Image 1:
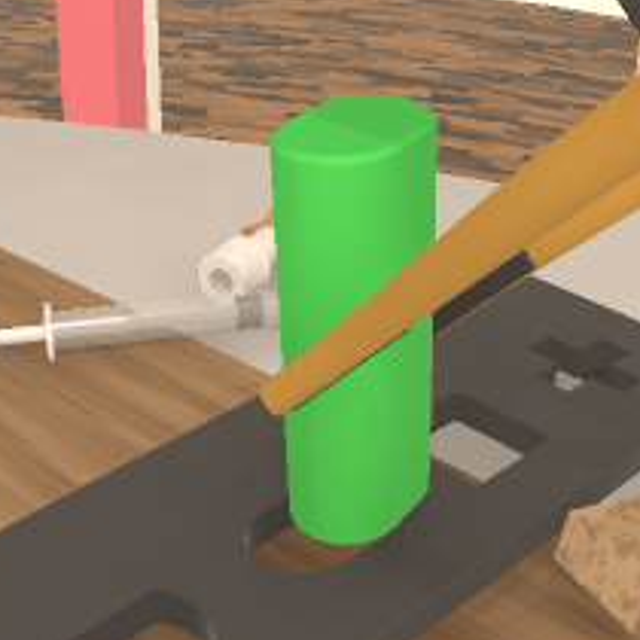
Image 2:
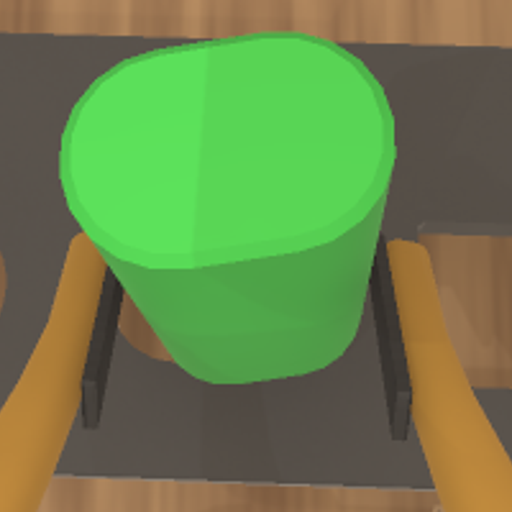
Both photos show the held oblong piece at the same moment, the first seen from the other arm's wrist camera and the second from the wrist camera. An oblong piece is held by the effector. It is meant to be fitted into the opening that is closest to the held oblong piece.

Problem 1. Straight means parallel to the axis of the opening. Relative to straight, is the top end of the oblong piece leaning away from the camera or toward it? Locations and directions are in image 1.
It leans 3 degrees toward the camera.

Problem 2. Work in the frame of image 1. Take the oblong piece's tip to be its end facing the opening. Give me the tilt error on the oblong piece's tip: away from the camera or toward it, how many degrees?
Away from the camera, 3°

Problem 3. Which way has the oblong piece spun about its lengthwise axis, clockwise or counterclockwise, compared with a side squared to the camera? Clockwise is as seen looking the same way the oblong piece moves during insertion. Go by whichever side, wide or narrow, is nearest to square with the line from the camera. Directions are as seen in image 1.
clockwise

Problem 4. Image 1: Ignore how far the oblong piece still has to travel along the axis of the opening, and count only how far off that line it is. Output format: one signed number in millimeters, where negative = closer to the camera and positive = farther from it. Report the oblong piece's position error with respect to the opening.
3.4

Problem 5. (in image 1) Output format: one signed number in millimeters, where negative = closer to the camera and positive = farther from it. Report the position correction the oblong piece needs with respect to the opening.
-3.4

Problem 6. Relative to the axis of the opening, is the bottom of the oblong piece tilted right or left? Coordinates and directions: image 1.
right

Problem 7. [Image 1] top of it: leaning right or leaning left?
left

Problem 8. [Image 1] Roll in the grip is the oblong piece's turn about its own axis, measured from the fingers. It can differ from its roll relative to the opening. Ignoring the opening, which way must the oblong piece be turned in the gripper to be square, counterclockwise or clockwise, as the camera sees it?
It must be turned clockwise in the gripper.

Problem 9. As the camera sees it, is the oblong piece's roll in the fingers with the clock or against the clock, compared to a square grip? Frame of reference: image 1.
against the clock

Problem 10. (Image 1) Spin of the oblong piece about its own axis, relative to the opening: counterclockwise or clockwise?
counterclockwise

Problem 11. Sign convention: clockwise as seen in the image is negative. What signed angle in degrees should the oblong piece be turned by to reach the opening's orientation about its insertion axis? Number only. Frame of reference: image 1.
-10
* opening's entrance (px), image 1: [319, 526]
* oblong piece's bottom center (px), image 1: [360, 498]
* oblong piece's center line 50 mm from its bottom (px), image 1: [356, 236]
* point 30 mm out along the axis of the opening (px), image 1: [322, 375]
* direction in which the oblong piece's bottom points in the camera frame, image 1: [0.04, 0.74, 0.67]
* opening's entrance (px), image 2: [208, 294]
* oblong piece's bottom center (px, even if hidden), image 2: [259, 311]
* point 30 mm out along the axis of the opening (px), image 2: [204, 241]
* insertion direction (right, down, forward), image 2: [0.02, 0.22, 0.98]
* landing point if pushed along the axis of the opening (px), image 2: [259, 316]
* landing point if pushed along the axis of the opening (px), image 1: [359, 516]
